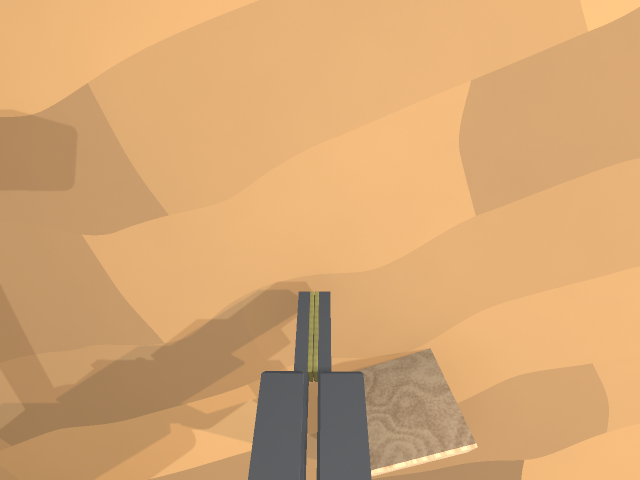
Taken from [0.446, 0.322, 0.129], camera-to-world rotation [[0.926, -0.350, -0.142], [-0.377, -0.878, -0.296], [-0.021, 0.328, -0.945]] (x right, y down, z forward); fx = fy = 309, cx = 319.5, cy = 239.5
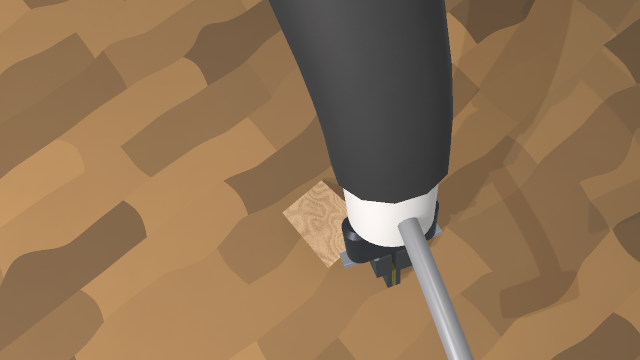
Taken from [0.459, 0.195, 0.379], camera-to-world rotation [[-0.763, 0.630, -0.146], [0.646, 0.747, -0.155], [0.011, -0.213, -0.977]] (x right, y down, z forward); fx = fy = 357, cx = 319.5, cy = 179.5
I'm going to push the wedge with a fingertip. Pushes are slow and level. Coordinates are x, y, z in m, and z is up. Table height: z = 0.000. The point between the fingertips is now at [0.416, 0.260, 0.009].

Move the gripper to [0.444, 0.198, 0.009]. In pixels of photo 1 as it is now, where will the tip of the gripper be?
[418, 384]

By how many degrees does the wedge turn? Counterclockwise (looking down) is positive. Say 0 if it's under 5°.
-21

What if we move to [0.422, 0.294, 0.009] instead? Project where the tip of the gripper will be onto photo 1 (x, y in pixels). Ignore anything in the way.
[297, 225]

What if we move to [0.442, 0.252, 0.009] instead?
[377, 293]
